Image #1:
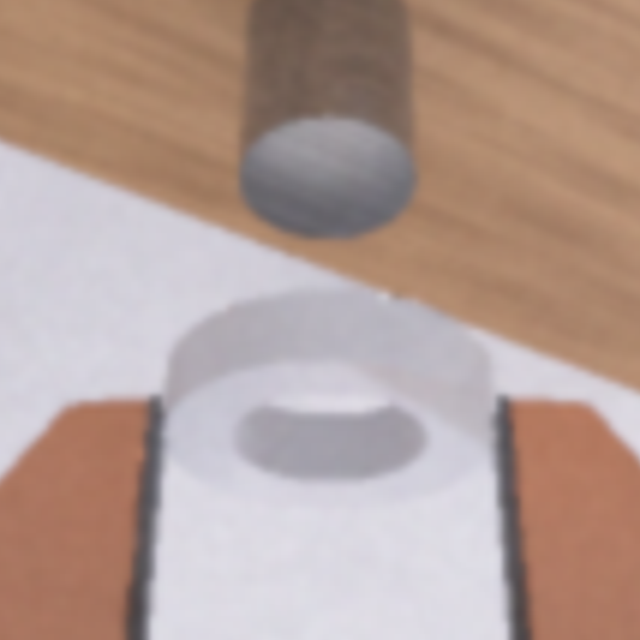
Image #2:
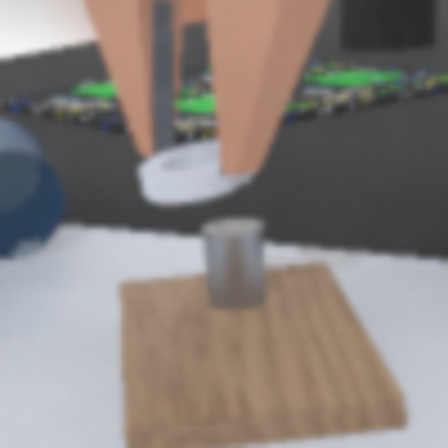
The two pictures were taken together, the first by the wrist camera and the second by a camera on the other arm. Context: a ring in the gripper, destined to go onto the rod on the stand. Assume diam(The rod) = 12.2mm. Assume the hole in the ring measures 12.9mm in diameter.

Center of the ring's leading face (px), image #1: [329, 369]
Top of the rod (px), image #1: [327, 181]
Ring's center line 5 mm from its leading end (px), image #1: [329, 438]
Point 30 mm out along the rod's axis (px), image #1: [325, 570]
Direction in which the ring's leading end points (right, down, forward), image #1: [0.01, -0.80, 0.61]
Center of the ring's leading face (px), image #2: [199, 183]
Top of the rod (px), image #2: [232, 226]
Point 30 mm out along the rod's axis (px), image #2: [221, 78]
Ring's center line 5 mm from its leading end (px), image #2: [193, 159]
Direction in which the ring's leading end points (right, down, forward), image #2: [0.19, 0.94, 0.28]
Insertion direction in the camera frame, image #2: [0.06, 0.98, 0.19]
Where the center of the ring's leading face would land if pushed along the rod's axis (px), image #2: [203, 234]
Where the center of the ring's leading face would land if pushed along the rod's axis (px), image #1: [330, 251]
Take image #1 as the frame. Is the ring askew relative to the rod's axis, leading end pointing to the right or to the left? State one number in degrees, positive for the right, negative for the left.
0
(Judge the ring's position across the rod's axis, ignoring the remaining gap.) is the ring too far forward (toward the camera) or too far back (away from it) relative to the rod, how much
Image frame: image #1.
too far back, 7.2 mm
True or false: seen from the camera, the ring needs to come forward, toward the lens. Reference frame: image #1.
True
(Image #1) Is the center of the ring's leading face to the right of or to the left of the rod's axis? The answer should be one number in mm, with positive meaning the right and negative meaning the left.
0.2
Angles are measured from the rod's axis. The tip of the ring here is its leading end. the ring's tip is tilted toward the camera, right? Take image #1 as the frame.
yes
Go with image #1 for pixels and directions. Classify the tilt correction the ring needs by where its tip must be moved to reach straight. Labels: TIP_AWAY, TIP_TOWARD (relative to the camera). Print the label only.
TIP_AWAY
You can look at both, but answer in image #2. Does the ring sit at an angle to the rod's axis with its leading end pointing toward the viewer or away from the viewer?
Away
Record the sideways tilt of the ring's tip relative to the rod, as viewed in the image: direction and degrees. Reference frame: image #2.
Right, 8°
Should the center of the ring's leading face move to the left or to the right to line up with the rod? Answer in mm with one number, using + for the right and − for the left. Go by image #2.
5.9
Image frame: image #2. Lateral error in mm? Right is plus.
-5.9 mm
